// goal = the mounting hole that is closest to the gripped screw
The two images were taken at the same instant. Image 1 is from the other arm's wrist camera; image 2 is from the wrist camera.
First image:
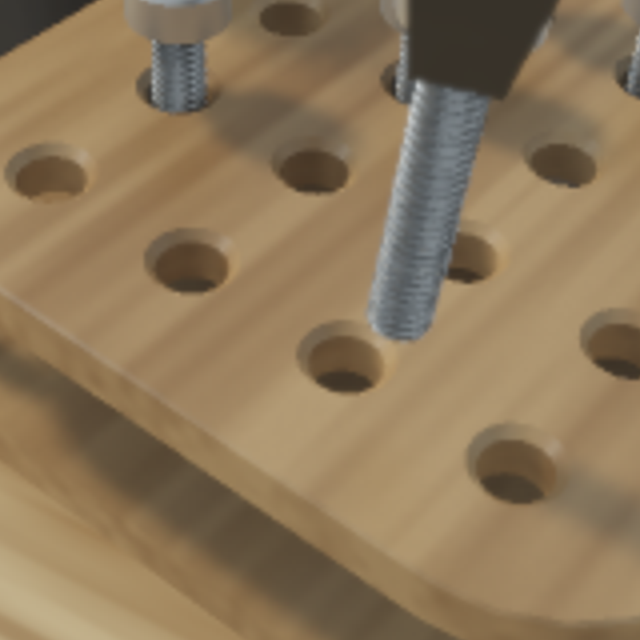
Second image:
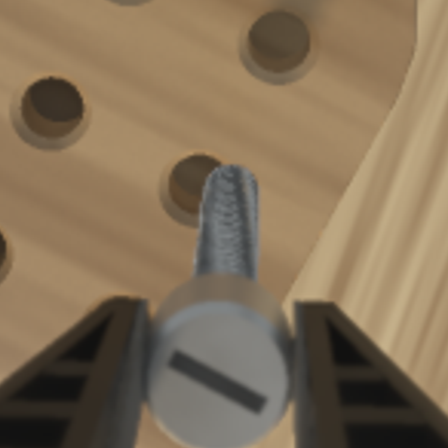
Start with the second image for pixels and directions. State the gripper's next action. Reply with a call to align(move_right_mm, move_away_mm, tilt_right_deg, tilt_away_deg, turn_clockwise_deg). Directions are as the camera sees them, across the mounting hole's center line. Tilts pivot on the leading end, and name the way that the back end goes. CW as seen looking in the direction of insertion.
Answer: align(-3.6, 5.0, 0, 4, 0)
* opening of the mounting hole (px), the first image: (347, 356)
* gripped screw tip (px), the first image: (399, 319)
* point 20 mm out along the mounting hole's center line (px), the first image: (363, 200)
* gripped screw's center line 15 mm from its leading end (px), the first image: (428, 195)
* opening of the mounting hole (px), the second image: (199, 188)
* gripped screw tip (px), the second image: (231, 190)
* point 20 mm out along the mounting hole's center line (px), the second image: (187, 276)
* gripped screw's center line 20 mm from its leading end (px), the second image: (225, 271)
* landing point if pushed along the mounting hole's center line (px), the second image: (234, 150)
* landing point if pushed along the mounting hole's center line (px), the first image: (388, 397)
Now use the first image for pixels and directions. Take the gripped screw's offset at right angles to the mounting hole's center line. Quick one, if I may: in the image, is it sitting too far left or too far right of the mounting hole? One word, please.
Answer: right
